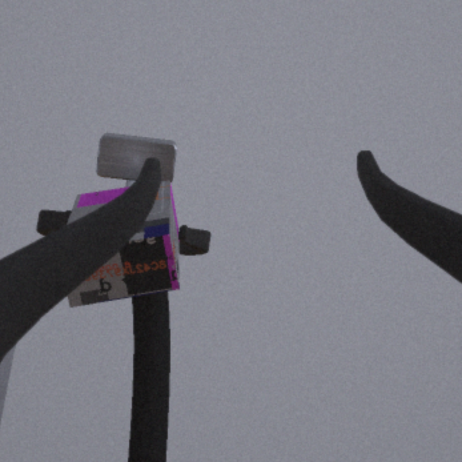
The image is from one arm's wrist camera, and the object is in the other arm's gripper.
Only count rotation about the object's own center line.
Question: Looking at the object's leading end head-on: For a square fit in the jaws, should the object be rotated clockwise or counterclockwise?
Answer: Clockwise
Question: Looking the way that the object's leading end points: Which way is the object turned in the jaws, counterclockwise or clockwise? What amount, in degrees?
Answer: 18° clockwise
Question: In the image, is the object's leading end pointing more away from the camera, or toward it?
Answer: Toward
